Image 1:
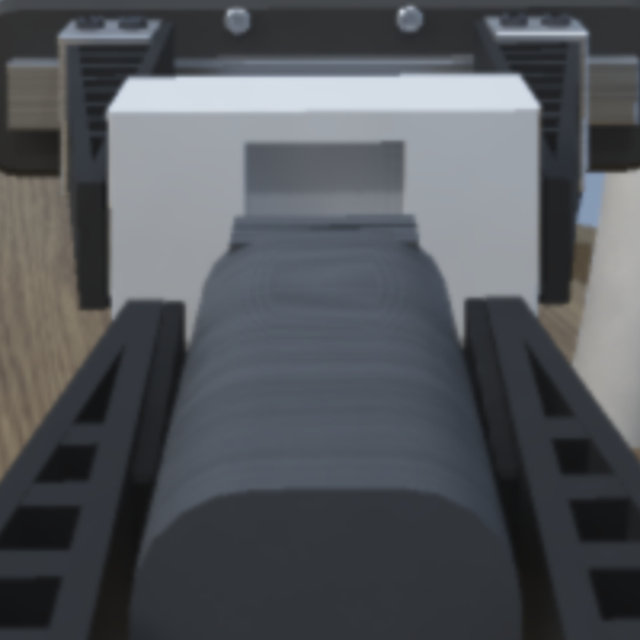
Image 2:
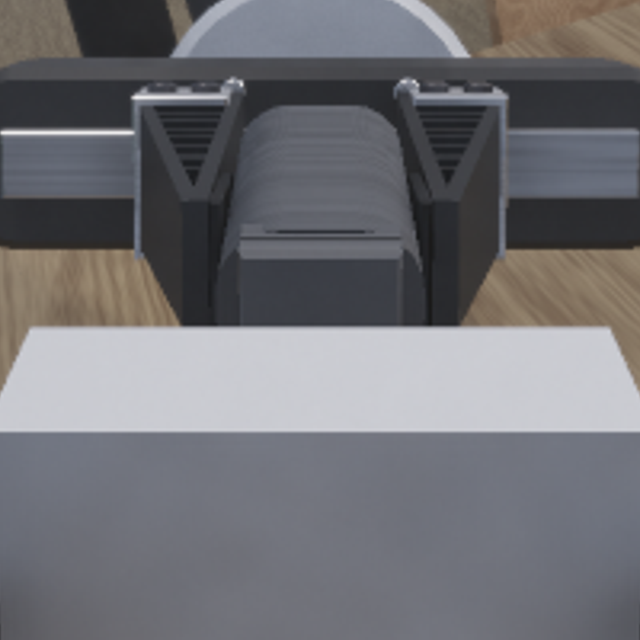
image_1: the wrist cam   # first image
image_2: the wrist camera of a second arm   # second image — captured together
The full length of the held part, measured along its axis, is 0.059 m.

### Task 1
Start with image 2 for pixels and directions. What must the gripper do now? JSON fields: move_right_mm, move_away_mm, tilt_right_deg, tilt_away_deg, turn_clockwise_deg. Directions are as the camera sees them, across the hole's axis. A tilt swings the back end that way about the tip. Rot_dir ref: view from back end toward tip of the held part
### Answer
{"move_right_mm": 0.0, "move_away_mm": 0.5, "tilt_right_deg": 0, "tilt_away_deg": 0, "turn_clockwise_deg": 0}
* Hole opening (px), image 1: [324, 221]
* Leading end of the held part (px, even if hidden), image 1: [324, 299]
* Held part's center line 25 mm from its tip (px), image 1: [325, 402]
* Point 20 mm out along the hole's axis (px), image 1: [324, 276]
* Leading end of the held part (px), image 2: [320, 330]
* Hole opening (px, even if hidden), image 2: [320, 462]
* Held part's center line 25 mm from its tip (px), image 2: [320, 248]
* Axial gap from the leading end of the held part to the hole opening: 28 mm
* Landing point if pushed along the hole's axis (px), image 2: [320, 457]
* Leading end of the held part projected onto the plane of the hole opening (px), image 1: [324, 217]
